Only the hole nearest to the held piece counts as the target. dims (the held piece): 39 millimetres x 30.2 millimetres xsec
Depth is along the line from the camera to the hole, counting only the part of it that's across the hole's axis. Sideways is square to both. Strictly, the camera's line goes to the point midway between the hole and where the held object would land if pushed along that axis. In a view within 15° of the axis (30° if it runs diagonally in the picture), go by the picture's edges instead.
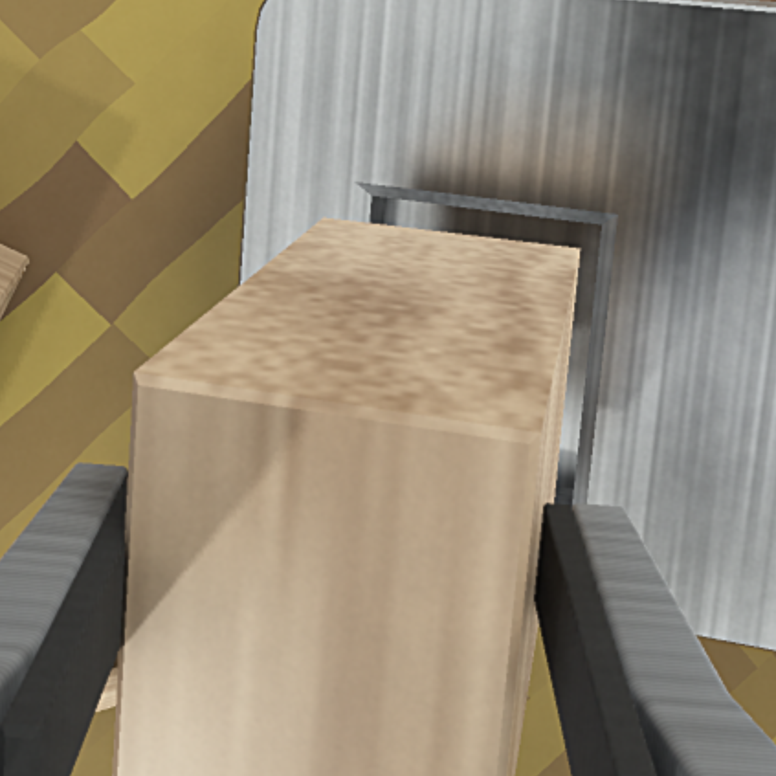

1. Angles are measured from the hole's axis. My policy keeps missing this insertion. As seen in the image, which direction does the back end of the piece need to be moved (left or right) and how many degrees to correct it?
Left, 2 degrees
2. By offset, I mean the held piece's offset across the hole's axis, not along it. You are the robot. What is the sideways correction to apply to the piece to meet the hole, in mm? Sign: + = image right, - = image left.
+1 mm
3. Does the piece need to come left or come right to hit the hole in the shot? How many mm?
Right, 1 mm
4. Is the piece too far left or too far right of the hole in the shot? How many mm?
Left, 1 mm
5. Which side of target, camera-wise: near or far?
Near.
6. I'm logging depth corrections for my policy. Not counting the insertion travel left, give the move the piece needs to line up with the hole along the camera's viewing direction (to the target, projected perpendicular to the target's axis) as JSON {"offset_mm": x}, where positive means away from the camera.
{"offset_mm": 2}
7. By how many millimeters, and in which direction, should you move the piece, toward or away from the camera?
2 mm away from the camera
